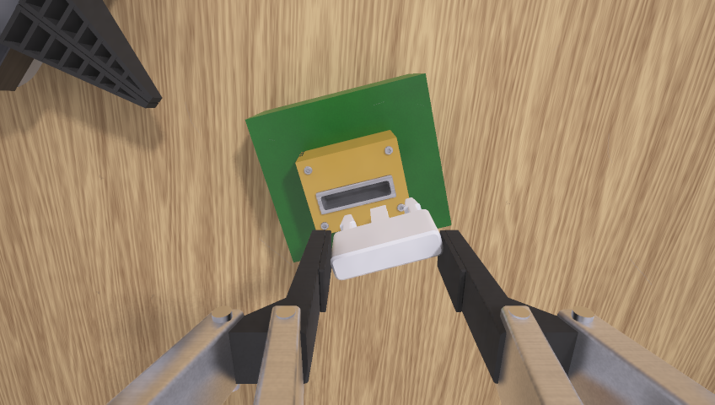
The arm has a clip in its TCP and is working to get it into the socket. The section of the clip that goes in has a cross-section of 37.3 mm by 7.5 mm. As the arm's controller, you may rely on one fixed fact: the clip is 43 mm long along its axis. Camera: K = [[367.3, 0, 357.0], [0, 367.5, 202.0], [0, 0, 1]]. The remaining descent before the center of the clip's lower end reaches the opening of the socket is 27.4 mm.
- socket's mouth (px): (356, 195)
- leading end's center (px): (379, 213)
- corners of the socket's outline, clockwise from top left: (320, 196), (388, 180), (391, 194), (324, 210)
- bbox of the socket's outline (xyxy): [320, 180, 391, 210]
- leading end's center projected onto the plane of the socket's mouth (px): (375, 195)
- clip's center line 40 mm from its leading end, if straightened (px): (389, 252)
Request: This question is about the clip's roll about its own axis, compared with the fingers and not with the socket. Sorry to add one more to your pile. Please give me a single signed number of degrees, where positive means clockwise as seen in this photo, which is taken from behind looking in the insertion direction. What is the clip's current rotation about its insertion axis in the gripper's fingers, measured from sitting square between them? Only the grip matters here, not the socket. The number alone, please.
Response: -16.3
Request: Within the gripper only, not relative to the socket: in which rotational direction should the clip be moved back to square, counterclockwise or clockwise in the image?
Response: Clockwise
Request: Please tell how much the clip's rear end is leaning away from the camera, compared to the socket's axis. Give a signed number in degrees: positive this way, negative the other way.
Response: 0.3
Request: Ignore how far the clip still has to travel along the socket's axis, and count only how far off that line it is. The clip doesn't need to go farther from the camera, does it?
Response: No, it doesn't.
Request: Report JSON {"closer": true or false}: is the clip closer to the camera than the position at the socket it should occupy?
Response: {"closer": false}
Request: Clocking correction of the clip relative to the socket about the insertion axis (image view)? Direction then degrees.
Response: CW 2.6 deg
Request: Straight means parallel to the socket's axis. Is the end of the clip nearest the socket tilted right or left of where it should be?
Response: right
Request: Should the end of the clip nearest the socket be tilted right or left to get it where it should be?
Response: left
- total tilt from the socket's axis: 2.0°
